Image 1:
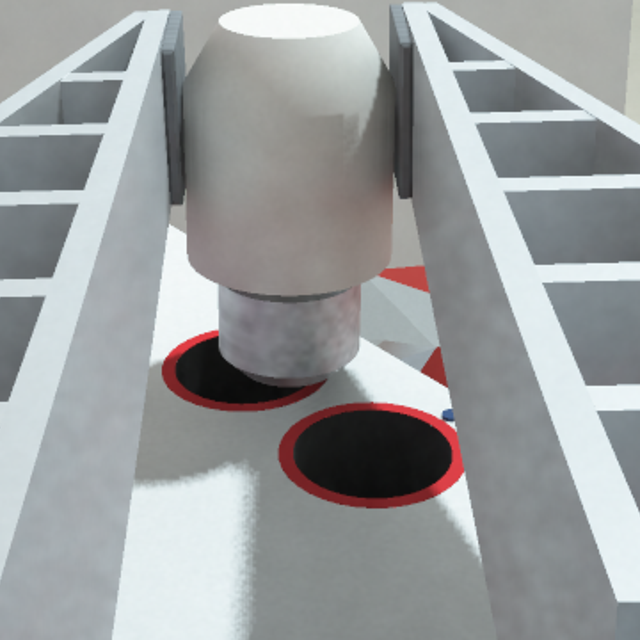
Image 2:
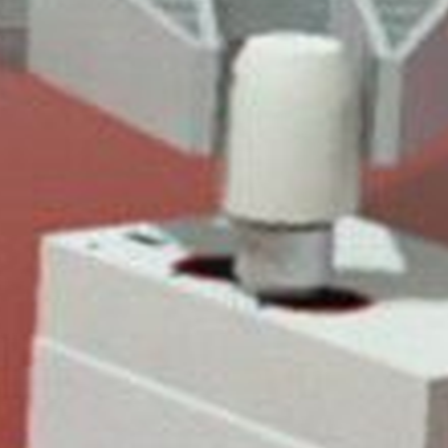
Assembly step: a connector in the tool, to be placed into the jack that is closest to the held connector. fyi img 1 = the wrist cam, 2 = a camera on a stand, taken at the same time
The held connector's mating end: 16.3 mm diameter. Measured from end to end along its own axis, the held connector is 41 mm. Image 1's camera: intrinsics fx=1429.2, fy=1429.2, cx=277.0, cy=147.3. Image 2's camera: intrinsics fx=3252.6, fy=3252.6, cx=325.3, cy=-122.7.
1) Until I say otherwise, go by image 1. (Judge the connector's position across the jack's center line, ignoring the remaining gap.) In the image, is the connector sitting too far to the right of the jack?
Yes
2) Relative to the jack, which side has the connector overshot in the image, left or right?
Right
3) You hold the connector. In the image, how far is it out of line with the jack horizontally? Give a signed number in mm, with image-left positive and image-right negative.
-5 mm
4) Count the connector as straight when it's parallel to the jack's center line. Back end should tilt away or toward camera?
toward
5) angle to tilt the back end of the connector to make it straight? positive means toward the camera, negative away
+1.7°
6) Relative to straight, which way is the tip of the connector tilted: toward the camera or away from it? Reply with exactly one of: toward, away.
toward
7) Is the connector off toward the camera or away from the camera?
toward the camera
